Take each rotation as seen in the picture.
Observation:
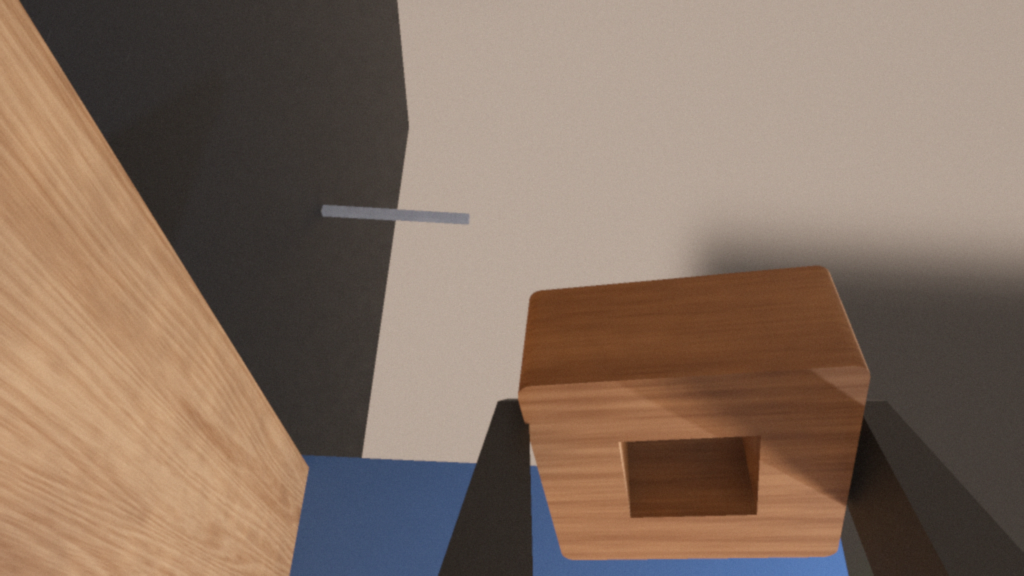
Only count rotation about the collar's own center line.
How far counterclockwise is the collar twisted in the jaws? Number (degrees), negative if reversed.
11
